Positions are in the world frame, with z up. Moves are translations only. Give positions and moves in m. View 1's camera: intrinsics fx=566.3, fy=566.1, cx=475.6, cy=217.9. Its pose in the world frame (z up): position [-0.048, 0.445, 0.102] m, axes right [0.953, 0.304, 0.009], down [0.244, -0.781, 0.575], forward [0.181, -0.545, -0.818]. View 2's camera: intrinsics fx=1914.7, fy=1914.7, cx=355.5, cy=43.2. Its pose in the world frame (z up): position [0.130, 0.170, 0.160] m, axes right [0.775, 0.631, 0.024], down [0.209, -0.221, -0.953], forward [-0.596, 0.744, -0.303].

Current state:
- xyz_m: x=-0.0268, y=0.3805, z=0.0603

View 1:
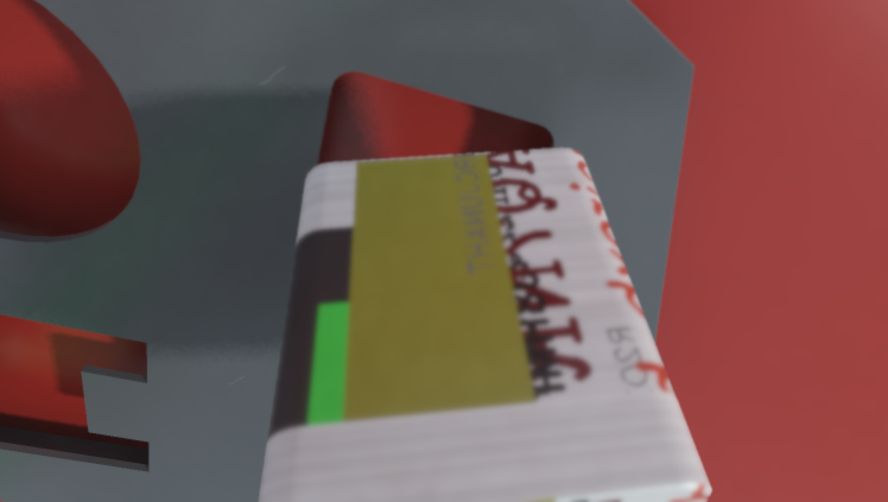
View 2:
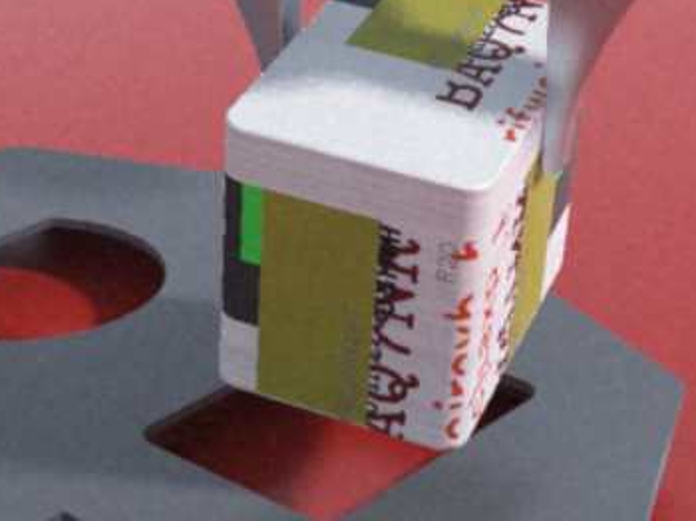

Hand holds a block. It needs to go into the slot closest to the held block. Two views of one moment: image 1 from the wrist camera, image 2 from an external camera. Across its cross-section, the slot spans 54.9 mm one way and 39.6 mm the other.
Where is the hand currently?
x=-0.0268, y=0.3805, z=0.0603

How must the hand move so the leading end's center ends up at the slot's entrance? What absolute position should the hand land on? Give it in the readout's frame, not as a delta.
x=-0.0339, y=0.3765, z=0.0427

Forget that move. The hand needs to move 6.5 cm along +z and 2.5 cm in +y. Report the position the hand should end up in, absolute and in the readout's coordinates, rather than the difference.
x=-0.0268, y=0.4055, z=0.1253
